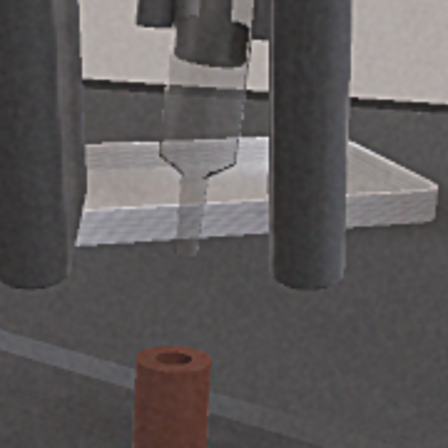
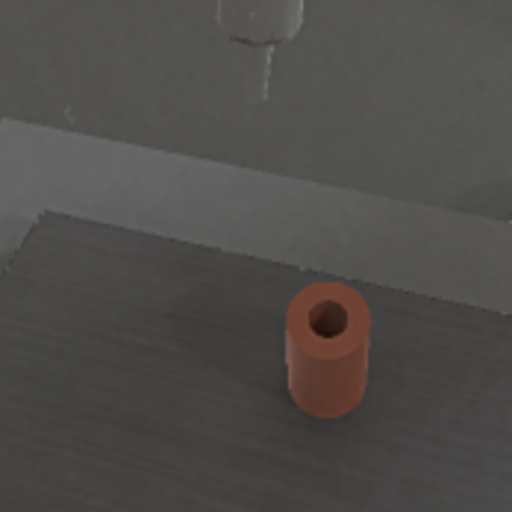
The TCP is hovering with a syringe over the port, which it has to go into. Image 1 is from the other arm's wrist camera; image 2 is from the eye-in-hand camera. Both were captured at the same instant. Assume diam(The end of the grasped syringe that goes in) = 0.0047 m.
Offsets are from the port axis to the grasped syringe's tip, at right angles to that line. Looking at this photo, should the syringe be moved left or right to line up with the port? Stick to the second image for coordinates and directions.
It should be moved right.
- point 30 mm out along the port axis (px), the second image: (331, 171)
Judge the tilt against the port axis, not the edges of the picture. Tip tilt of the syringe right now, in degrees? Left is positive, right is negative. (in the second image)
+4.3°
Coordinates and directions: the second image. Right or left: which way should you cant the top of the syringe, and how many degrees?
Left, 4.3 degrees
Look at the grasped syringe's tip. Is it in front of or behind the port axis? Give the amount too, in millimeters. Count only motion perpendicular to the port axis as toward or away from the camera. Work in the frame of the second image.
38 mm behind
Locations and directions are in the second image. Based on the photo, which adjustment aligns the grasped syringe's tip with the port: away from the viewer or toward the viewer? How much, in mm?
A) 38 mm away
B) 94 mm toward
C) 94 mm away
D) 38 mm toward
D
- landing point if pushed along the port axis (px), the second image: (255, 116)
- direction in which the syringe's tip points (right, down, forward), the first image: [-0.14, 0.93, 0.34]
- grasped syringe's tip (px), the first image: (185, 252)
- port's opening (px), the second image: (328, 318)
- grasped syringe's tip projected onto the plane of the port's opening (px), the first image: (184, 279)
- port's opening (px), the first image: (173, 358)
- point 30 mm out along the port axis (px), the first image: (182, 166)
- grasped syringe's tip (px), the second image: (254, 96)
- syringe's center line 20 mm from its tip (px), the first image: (199, 141)
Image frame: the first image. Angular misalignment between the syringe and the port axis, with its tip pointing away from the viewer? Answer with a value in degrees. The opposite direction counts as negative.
1.4
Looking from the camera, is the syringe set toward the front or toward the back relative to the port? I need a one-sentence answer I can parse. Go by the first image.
It is set toward the back.
